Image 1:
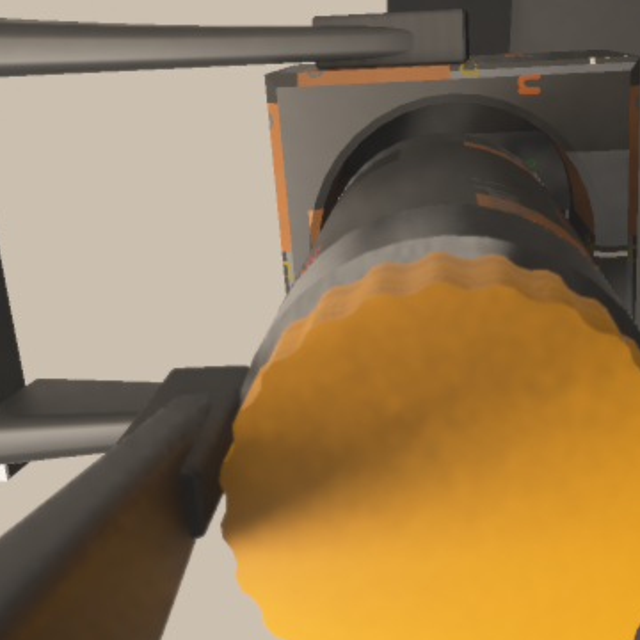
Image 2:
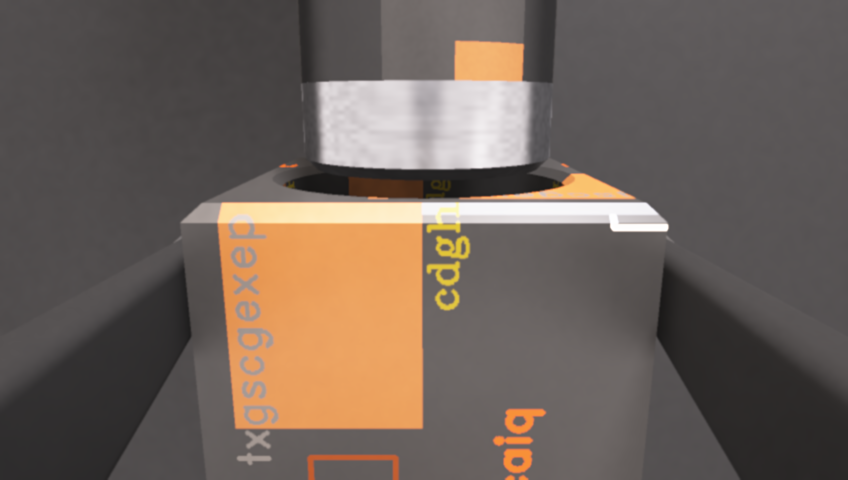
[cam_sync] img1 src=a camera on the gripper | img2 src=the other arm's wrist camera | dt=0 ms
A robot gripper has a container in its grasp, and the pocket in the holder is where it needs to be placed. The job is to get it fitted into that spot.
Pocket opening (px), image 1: (457, 246)
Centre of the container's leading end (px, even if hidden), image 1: (445, 252)
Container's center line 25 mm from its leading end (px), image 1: (446, 283)
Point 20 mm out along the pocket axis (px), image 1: (459, 270)
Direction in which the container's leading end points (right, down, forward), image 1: [0.00, -0.34, 0.94]
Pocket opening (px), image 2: (423, 174)
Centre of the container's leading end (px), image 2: (426, 165)
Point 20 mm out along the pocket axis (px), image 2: (423, 65)
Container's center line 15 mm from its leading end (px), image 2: (427, 82)
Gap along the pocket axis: 2 mm
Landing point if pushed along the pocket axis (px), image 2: (426, 175)
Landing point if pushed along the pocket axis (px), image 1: (445, 250)
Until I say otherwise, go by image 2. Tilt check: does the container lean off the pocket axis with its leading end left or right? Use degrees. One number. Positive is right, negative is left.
0
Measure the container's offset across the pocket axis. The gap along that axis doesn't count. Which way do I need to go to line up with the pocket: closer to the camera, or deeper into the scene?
Deeper into the scene.
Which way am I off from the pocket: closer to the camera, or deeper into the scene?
Closer to the camera.
